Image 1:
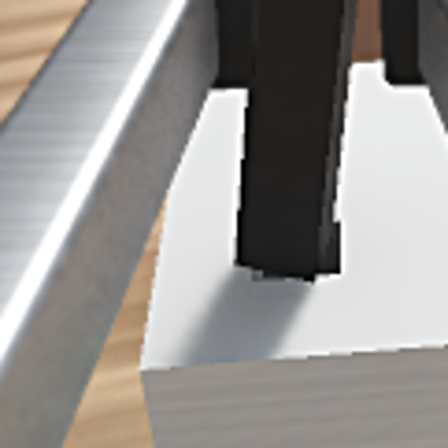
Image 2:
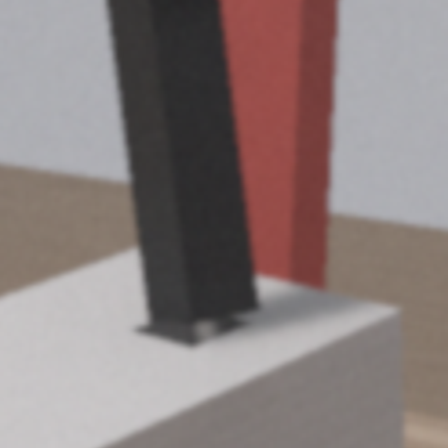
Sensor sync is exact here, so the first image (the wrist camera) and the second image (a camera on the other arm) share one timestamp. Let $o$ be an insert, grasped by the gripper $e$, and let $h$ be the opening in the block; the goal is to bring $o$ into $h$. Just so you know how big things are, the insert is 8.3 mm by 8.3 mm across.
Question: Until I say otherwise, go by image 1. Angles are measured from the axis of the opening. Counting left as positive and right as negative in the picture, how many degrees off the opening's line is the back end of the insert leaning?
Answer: -10.2°
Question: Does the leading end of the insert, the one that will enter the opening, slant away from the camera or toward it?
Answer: away
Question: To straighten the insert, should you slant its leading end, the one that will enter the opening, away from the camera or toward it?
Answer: toward
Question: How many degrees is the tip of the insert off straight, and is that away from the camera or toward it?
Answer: 7.0°, away from the camera
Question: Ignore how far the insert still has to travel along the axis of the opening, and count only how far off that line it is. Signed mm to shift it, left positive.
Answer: -1.2 mm
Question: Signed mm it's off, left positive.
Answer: 1.2 mm
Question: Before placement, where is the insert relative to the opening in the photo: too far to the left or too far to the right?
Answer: It's too far to the left.
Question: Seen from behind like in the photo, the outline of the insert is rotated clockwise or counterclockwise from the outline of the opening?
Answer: clockwise
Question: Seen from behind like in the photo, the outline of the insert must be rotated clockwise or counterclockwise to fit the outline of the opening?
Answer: counterclockwise
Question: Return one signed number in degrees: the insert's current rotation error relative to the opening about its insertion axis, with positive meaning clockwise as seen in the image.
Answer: 12.6
